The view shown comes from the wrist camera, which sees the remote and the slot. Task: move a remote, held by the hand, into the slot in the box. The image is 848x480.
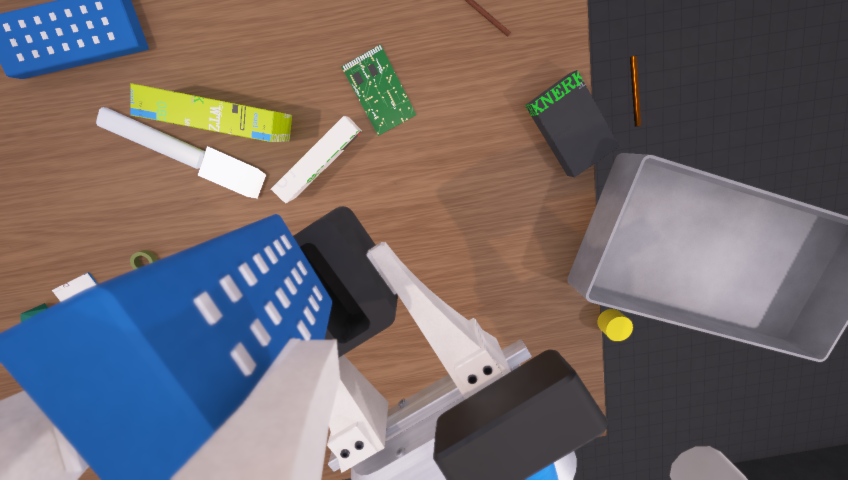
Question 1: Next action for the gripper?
Tilt the remote's tail end 8.4° left and 3.4° toward the bottom of the picture, pivoting on its tip. Turn it 5.5° counterclockwise, as seen from its tail end. Shift the remote 11.8 mm right and 13.6 mm toward the bottom of the picture. Then slide it straight in.
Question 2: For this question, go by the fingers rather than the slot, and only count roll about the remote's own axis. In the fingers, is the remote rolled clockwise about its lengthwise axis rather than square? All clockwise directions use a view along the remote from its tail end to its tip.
no
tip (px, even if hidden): [290, 267]
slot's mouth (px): [326, 294]
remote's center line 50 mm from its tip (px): [259, 308]
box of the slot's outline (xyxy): [276, 239, 373, 346]
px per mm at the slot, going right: 2.4
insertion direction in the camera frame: [-0.02, -0.21, 0.98]
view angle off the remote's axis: 15.5°
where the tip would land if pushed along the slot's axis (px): [295, 263]
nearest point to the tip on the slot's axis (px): [322, 300]
